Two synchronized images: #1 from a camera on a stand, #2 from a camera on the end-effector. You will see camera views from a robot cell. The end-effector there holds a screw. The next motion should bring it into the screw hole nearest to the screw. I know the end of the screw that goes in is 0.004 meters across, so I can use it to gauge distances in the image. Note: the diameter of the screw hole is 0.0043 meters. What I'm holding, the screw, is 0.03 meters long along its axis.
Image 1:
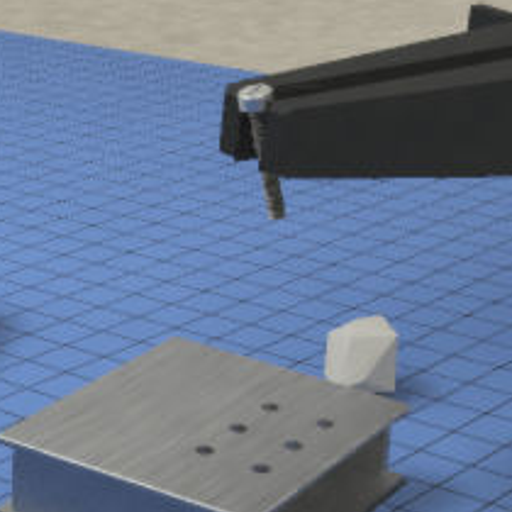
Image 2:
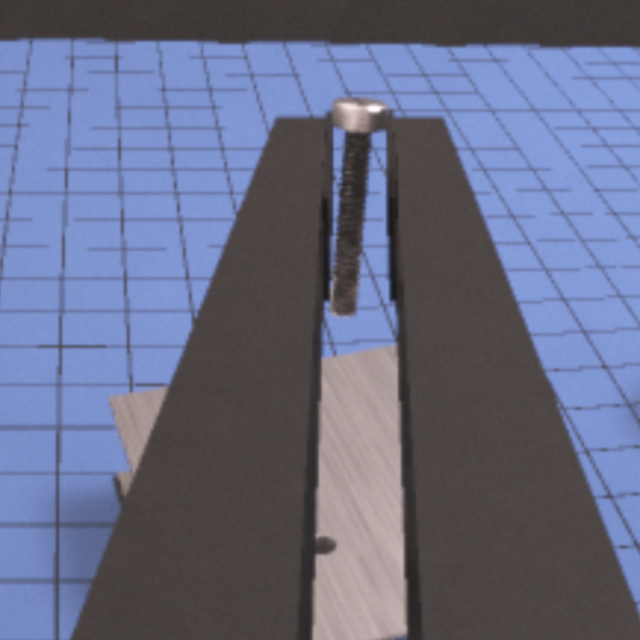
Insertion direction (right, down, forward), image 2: [0.00, 0.93, 0.37]
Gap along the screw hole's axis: 44.5 mm
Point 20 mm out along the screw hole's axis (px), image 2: (320, 447)

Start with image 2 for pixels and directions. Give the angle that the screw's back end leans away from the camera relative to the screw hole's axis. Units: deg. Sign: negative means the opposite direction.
14
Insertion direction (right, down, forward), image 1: [-0.06, 0.90, 0.42]
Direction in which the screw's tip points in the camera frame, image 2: [-0.08, 0.99, 0.13]

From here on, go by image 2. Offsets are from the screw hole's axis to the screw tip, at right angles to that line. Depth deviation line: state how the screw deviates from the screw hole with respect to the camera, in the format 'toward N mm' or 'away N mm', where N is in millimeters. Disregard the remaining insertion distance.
toward 1.1 mm

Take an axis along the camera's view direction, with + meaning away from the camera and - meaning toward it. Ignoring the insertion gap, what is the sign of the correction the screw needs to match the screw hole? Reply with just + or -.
+

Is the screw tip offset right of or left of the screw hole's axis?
Right
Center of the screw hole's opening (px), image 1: (270, 407)
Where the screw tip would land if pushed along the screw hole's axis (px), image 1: (264, 401)

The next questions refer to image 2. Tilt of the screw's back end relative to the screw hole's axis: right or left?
Right

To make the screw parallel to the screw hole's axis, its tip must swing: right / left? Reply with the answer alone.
Right
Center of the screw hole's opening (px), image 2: (322, 545)
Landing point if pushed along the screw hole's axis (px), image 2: (344, 549)
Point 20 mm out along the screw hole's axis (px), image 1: (276, 326)
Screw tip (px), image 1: (277, 217)
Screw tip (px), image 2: (342, 313)
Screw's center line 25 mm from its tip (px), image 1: (258, 111)

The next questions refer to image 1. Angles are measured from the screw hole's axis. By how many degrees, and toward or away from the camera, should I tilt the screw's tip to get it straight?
6 degrees, toward the camera.

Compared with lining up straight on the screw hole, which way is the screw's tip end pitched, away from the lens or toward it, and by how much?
Away from the lens, 6°

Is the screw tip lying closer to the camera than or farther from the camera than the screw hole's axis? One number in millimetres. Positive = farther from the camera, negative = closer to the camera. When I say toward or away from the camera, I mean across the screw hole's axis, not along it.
3.2

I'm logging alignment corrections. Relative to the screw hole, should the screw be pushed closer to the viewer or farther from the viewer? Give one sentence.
It should be pushed closer to the viewer.
